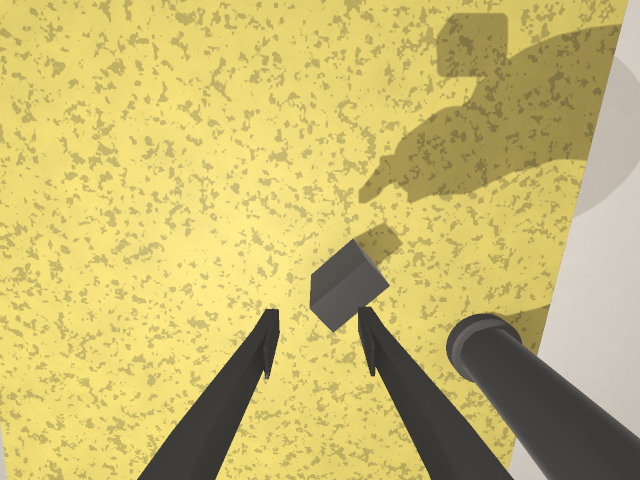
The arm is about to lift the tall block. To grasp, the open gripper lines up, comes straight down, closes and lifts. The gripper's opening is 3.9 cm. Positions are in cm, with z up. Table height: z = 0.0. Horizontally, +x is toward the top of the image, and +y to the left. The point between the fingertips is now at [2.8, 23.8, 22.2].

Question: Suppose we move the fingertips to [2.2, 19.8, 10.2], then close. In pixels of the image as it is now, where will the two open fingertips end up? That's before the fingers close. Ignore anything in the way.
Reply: [340, 265] and [383, 264]

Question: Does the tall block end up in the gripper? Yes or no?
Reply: No
